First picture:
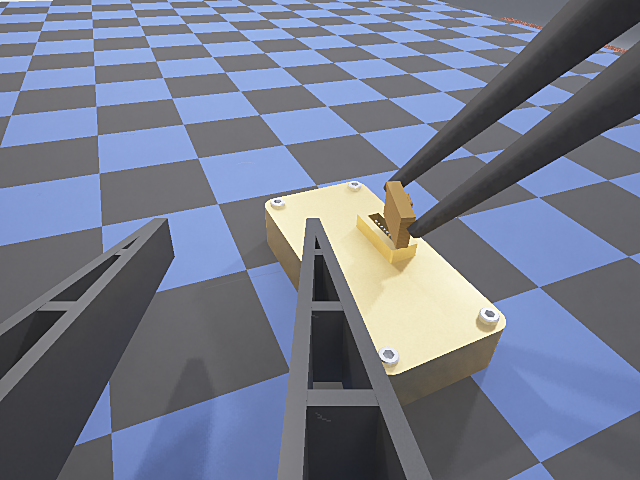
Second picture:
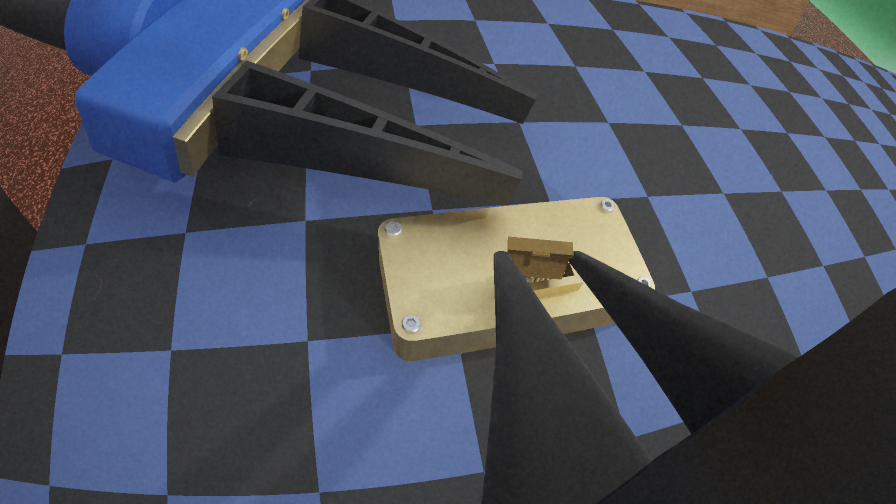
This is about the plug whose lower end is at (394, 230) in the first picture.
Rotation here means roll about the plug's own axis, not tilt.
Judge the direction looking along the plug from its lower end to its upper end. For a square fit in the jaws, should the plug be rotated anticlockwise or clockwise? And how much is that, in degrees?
clockwise, 6°

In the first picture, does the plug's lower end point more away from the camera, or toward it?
away

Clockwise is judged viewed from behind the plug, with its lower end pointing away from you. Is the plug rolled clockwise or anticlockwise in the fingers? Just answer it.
clockwise
